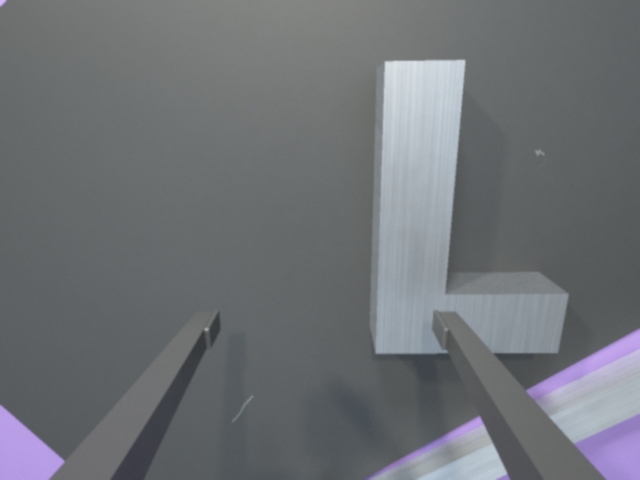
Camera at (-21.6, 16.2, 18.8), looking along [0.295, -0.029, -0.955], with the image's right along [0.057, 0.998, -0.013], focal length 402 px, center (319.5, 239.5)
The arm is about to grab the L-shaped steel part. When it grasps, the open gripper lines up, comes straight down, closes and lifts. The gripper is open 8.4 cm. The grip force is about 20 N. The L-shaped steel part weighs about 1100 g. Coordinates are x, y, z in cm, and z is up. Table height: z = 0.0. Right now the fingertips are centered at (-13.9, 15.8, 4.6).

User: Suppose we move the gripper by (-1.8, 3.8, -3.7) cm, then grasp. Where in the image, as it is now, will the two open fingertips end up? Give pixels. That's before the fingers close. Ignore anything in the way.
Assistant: (315, 243) and (495, 243)

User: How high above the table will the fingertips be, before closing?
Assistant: 0.9 cm

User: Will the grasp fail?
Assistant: No.

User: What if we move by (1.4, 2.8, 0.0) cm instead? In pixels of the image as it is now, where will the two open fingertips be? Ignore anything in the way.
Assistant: (293, 346) and (501, 346)
